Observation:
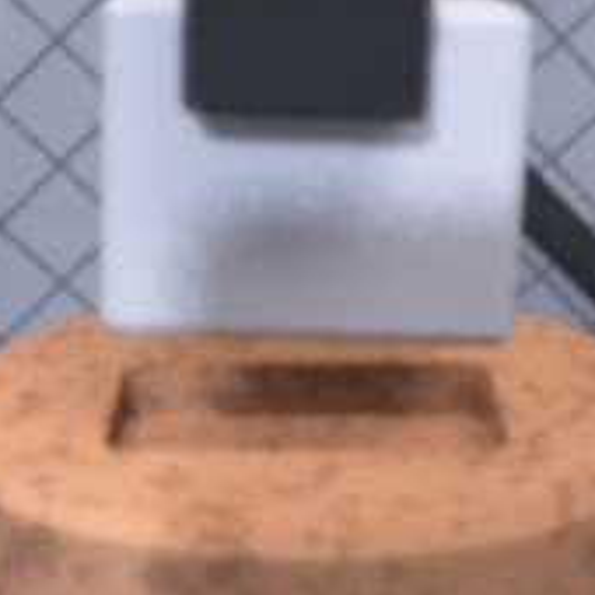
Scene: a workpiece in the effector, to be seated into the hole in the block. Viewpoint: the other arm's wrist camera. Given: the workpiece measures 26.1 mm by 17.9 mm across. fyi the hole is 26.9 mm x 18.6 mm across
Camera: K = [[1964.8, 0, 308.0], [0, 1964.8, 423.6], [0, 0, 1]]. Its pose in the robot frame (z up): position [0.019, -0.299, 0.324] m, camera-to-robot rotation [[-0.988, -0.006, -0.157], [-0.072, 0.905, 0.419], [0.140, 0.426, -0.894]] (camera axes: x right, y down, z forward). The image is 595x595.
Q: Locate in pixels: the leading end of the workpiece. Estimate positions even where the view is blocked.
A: (303, 316)
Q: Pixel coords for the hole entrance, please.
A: (307, 404)
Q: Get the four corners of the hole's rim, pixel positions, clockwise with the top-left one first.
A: (125, 362), (488, 362), (513, 452), (100, 452)
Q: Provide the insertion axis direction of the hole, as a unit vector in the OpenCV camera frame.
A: [0.00, 0.94, 0.34]
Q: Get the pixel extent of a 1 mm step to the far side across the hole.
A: 4.8
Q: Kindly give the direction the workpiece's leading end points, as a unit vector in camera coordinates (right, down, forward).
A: [-0.04, 0.97, 0.25]
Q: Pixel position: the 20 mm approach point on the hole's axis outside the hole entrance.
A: (306, 118)
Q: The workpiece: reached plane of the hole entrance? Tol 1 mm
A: no
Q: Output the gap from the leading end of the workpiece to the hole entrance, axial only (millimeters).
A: 7
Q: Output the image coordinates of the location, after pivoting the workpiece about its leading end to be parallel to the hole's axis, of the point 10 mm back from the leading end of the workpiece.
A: (303, 169)
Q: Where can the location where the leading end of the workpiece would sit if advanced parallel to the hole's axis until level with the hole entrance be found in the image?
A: (303, 418)
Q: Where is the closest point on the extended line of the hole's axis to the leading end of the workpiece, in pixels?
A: (307, 303)
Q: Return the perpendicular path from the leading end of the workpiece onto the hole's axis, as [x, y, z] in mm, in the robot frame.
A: [-0.6, 0.2, -2.8]
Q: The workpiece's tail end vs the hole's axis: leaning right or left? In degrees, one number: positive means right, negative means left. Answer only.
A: 2
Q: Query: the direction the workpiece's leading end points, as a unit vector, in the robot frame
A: [-0.01, 0.98, 0.18]
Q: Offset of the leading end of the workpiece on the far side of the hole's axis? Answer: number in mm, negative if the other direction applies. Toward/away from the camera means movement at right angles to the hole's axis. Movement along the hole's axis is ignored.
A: -3
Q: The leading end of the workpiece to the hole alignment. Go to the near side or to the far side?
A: far side
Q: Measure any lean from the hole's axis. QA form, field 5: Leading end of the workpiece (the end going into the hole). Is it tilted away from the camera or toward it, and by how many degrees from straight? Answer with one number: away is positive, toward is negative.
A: -5°
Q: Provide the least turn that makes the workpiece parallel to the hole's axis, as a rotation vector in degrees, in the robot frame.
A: [-5, -1, 3]
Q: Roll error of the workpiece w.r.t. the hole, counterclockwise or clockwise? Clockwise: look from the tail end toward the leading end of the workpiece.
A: counterclockwise
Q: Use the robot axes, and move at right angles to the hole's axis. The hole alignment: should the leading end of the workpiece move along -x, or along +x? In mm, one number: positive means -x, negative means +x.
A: 1
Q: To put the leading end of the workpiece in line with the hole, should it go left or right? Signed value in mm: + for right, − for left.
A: 0
